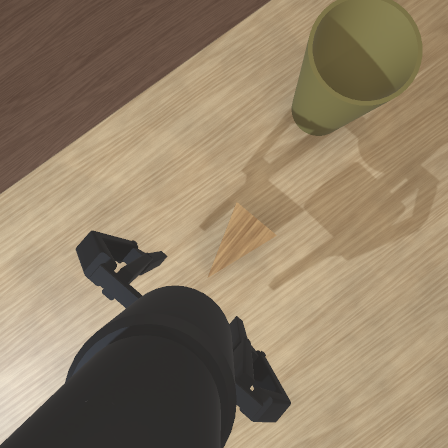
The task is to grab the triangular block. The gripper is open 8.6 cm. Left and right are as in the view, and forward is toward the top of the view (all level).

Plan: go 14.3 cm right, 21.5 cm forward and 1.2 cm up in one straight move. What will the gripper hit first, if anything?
The cup
